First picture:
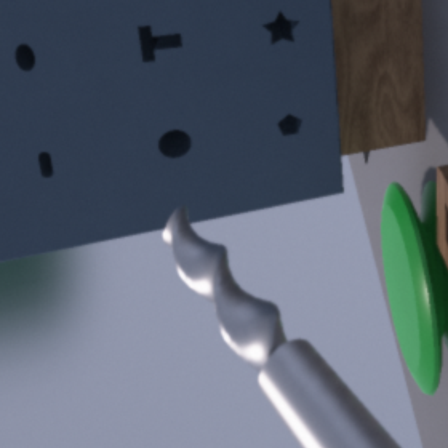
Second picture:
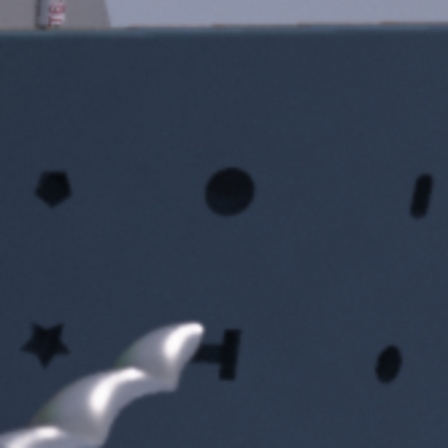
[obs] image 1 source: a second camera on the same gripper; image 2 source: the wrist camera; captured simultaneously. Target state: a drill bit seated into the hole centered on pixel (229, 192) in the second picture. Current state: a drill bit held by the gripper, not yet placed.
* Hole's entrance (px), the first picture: (174, 144)
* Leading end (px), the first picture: (175, 225)
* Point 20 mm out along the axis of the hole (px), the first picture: (169, 172)
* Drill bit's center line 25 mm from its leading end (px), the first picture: (214, 274)
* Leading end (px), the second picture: (181, 347)
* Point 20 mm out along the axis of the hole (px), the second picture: (230, 209)
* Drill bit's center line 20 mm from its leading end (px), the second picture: (128, 384)
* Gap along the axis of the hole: 72.2 mm
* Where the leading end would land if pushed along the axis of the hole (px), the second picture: (189, 251)
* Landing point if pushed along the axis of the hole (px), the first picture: (192, 105)
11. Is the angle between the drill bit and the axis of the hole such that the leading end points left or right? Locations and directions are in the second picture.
Right
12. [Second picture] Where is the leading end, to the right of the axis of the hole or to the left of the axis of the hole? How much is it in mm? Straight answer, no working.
Left, 6.7 mm
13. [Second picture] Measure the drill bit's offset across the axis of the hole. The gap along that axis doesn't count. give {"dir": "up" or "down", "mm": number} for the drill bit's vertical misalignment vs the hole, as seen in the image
{"dir": "down", "mm": 13.5}
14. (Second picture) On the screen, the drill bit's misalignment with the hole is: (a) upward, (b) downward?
(b) downward
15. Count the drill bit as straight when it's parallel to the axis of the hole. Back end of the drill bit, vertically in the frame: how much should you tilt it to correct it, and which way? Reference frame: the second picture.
3°, up
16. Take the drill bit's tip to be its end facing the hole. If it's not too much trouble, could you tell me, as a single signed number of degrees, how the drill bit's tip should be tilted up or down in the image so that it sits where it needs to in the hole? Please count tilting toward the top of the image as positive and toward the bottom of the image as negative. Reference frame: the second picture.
-3°
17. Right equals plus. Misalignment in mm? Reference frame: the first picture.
3.6 mm
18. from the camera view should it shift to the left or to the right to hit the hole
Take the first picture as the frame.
to the left
